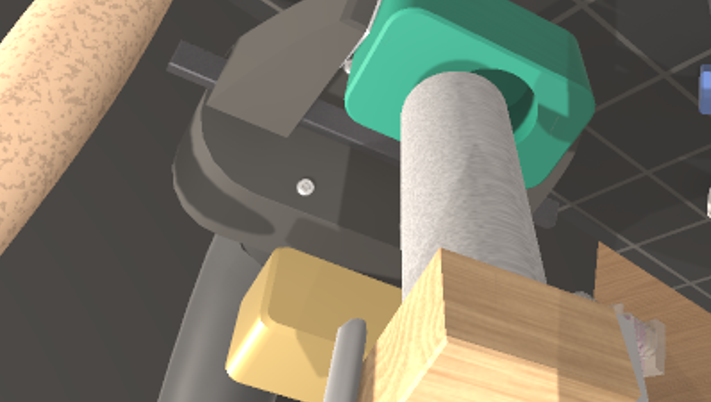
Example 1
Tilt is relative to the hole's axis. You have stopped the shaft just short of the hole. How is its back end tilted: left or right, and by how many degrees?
Right, 3°
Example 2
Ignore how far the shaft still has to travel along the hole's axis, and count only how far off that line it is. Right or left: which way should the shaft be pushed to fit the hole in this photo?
It should be pushed to the right.
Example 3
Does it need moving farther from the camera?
Yes.
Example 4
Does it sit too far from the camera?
No.
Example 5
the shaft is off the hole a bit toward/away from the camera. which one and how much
toward, 5.0 mm
